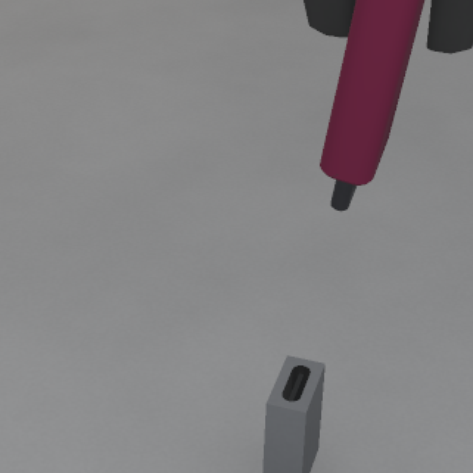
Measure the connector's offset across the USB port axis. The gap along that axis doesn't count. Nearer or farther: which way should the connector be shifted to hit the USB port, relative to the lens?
Farther
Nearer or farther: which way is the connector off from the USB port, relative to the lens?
Nearer
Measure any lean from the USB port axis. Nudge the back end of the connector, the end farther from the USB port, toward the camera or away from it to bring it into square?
Away from it
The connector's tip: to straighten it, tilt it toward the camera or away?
Toward, by 9°.
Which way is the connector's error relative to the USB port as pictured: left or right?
Right
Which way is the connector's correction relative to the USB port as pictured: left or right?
Left
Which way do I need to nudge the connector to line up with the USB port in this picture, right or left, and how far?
Left, 4.9 mm
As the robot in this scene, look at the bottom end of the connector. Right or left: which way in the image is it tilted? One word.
left
